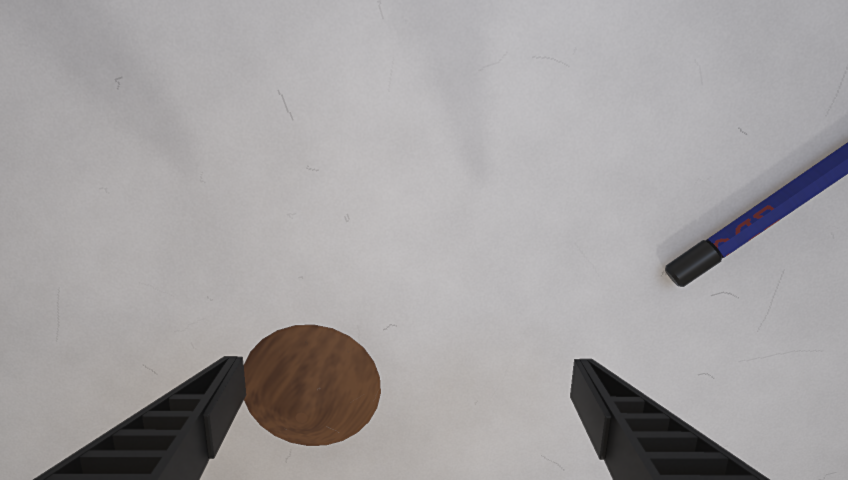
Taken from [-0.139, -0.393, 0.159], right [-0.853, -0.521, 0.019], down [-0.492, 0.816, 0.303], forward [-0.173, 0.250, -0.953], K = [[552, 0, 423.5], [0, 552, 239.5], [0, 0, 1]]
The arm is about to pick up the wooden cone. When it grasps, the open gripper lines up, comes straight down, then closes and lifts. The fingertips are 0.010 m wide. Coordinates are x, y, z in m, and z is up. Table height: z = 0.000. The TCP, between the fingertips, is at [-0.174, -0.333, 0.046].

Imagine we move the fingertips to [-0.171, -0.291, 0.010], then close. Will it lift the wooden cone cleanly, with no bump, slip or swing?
No

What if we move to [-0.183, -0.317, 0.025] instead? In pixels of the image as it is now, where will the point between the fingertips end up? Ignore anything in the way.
[407, 393]

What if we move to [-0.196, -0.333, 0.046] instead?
[487, 417]

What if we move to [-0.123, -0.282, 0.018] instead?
[166, 378]

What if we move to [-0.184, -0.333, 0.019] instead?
[440, 340]

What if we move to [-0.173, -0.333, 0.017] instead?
[407, 320]

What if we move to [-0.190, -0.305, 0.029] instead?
[407, 444]
